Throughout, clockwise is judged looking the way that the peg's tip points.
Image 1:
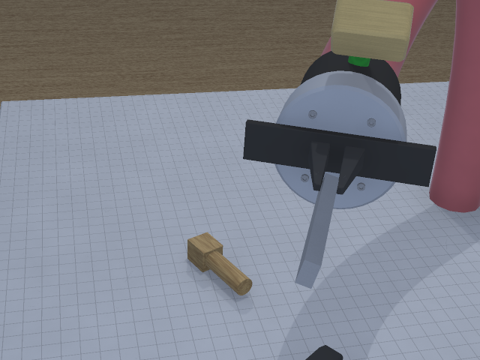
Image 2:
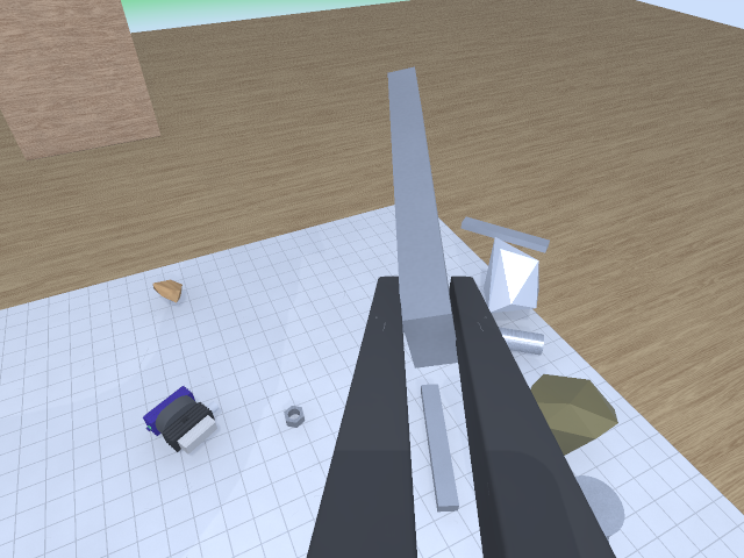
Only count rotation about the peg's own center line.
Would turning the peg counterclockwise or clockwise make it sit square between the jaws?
clockwise
